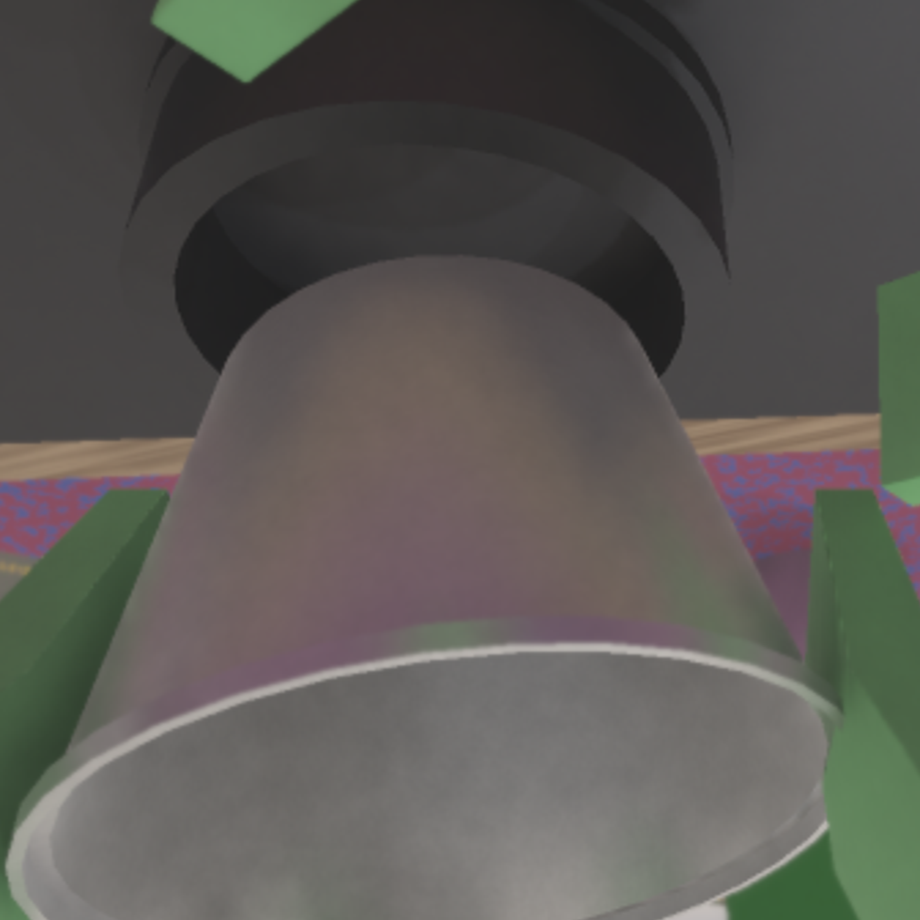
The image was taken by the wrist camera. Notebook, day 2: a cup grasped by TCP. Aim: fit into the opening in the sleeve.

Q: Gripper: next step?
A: Tilt the cup's back end 6° left and 8° away from the camera, pivoting on its leading end. Then guide it straight in.
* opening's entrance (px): (438, 324)
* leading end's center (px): (442, 411)
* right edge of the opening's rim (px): (679, 344)
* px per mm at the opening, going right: 8.5
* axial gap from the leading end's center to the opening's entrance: 14.9 mm
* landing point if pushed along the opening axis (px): (450, 304)
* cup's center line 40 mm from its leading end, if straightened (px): (415, 781)
